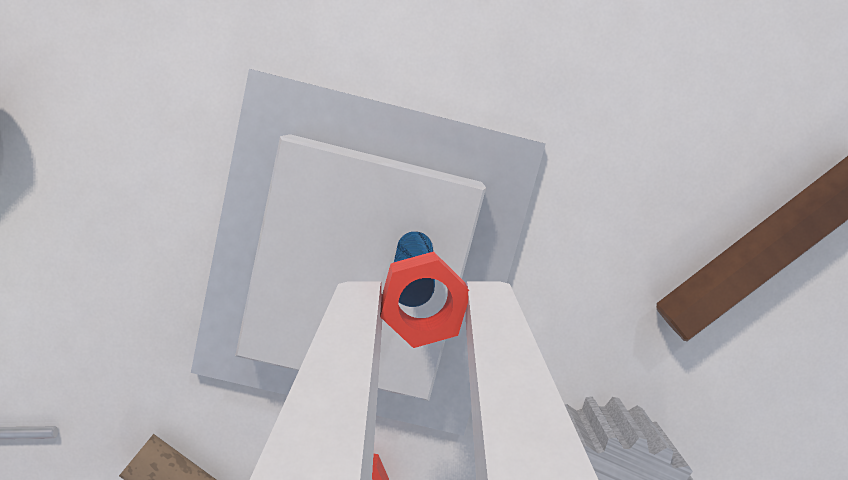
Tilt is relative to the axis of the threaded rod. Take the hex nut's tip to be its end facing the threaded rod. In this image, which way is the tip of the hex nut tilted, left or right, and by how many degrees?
Left, 5 degrees

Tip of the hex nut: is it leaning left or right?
Left.

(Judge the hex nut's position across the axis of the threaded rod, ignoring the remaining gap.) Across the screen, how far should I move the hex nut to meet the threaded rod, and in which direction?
1.6 mm to the left

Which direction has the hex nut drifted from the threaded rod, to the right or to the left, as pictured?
It has drifted to the right.
